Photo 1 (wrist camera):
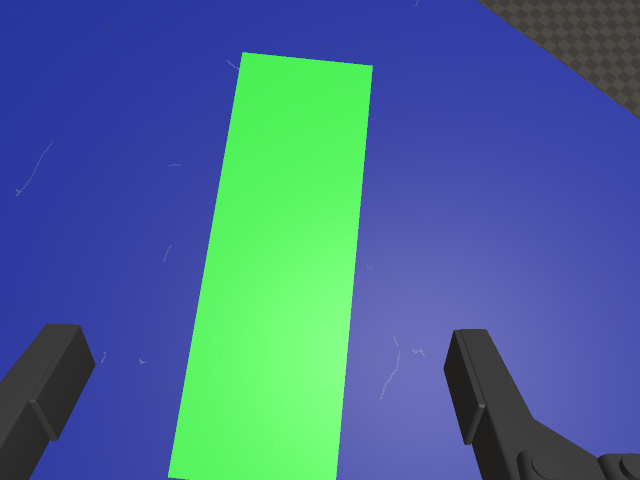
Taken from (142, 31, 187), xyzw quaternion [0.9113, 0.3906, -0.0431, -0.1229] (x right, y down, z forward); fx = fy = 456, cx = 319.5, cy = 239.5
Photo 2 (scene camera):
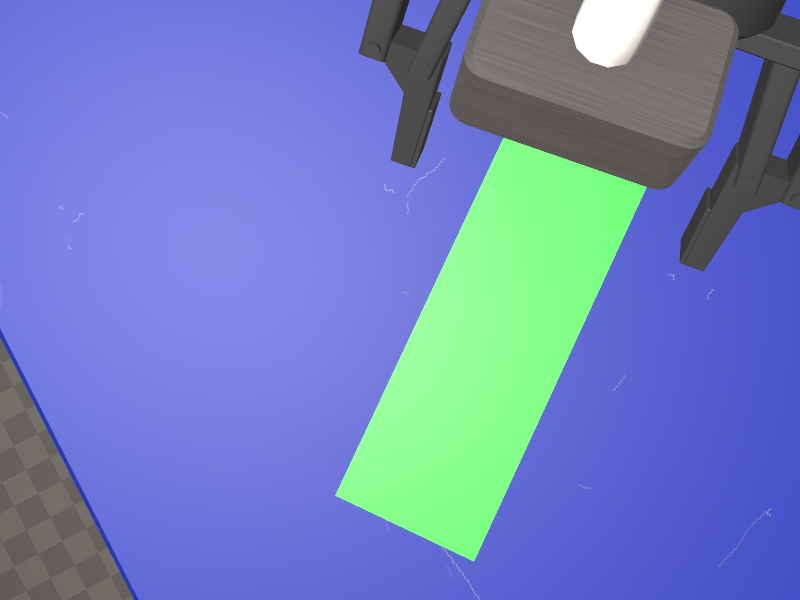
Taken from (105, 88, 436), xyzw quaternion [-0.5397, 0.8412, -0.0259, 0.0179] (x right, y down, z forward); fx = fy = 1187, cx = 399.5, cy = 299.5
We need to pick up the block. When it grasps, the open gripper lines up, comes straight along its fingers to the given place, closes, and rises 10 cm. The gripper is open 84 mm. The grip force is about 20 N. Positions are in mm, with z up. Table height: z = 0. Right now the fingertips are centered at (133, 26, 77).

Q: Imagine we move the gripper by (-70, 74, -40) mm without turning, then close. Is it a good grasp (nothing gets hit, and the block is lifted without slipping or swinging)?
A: No

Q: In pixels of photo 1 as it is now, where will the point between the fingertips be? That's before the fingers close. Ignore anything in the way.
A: (299, 72)
